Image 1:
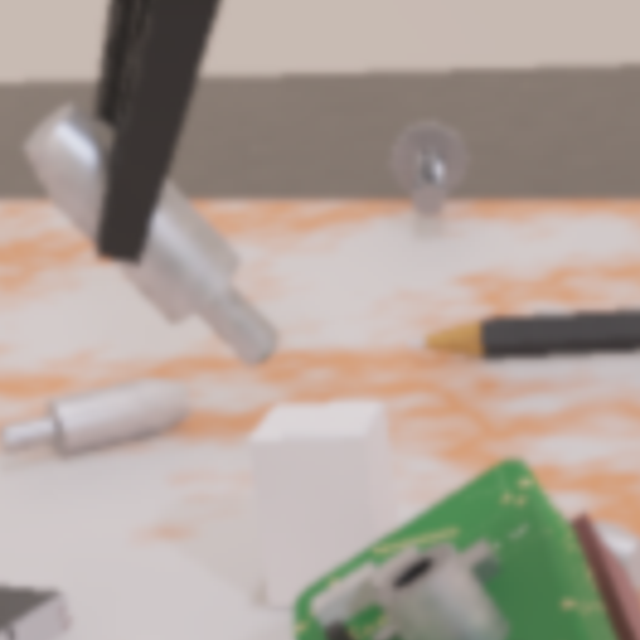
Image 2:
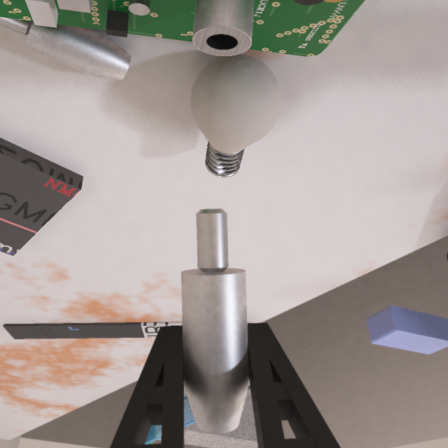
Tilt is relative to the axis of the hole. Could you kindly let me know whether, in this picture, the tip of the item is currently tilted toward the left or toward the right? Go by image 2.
The tip is tilted toward the left.
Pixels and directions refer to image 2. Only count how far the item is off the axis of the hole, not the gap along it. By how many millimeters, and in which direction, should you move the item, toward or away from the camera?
1.0 mm away from the camera
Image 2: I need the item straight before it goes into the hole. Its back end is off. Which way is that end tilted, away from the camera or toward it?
Away from the camera.
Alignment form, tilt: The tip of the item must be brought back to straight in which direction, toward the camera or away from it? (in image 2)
The tip must be brought back 8° away from the camera.
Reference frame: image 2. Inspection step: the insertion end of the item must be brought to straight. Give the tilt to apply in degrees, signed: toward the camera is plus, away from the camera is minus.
-8°
